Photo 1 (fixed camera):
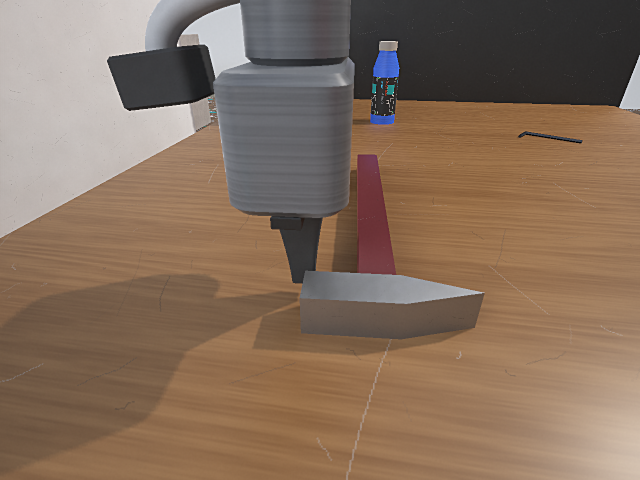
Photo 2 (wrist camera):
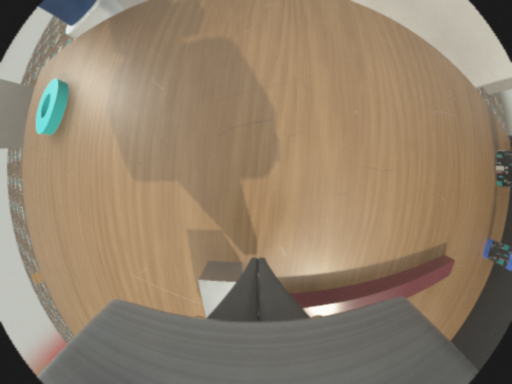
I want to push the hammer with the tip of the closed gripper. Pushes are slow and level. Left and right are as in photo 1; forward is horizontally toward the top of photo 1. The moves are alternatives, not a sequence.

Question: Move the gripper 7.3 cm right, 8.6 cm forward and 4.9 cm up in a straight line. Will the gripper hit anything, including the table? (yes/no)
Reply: no

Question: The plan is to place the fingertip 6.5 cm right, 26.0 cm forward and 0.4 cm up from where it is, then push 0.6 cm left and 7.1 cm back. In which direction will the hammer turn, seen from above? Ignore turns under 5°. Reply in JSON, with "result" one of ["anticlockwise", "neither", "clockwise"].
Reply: {"result": "neither"}

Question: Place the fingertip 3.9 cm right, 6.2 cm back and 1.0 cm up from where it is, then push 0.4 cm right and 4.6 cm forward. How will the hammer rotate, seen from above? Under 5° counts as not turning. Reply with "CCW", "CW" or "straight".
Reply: straight

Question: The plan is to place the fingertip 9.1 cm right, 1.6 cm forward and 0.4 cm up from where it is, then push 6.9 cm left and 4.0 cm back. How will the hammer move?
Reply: It slides along with almost no turn.

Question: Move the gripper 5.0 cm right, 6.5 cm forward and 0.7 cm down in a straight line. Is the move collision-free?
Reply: No
